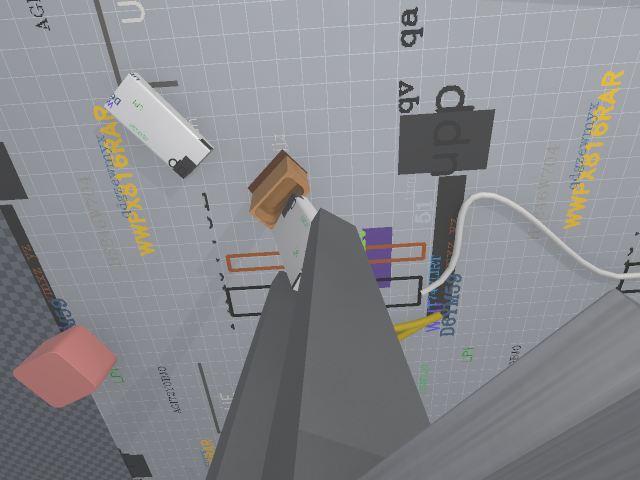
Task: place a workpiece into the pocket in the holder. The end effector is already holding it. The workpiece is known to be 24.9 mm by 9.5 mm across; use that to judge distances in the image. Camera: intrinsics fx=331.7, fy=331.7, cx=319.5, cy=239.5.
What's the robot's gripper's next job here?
Tilt the workpiece's tail end 9.6 deg left and 4.0 deg away from the camera, pivoting on its tip. Turn it 13.7 deg clockwise, as seen from its tail end. Move the workpiece 5.2 mm left and 4.2 mm toward the camera. Then guide it straight in.
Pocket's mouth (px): (279, 202)
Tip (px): (289, 216)
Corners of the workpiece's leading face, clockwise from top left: (292, 191), (309, 198), (286, 239), (270, 233)
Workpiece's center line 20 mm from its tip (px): (298, 231)
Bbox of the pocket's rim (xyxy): [252, 174, 306, 227]
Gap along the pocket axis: 9.1 mm
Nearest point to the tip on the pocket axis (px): (279, 209)
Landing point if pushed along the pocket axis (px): (289, 209)
